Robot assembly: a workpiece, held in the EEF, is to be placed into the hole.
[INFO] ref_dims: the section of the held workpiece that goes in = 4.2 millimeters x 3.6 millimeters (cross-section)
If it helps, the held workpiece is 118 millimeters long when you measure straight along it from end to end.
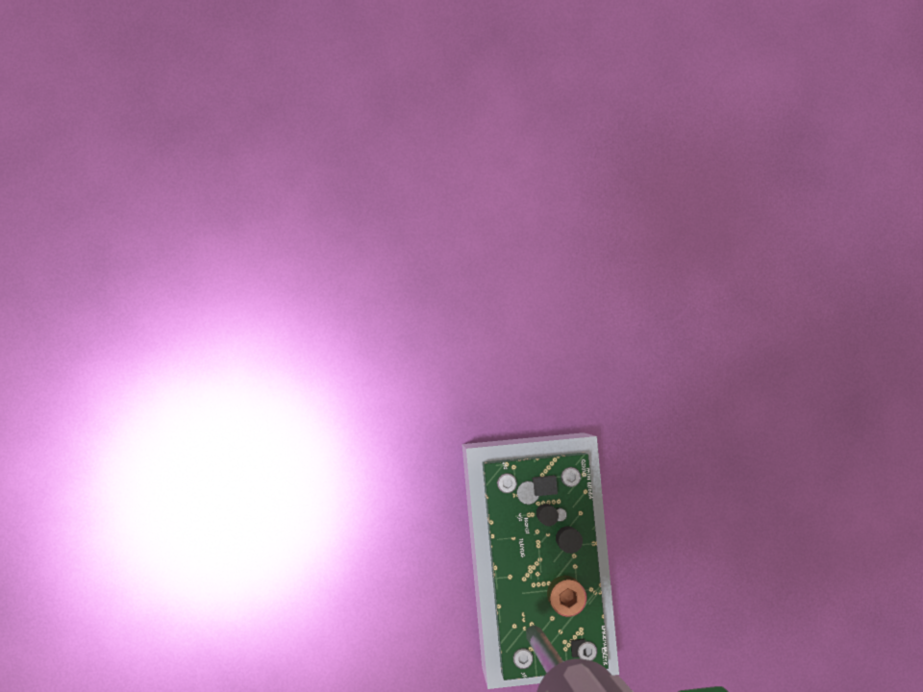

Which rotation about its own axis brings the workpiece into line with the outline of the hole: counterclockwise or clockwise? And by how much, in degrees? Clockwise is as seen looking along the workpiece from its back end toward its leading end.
0°
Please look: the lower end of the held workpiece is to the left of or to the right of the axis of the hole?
left
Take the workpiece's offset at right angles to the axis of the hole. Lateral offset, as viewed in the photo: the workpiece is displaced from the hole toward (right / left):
Left
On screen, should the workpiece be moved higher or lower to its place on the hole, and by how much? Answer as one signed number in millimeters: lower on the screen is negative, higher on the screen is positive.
+5.1 mm
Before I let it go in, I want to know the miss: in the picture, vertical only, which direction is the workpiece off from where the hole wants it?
Down
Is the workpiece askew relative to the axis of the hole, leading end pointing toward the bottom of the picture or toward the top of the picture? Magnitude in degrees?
down, 4°
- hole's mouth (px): [568, 598]
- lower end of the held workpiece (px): [533, 633]
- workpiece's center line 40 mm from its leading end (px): [560, 676]
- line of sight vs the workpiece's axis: 14°
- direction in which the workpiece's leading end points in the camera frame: [-0.05, 0.10, 0.99]
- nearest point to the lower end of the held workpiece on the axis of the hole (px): [578, 611]
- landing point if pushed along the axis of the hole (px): [526, 619]
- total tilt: 4°
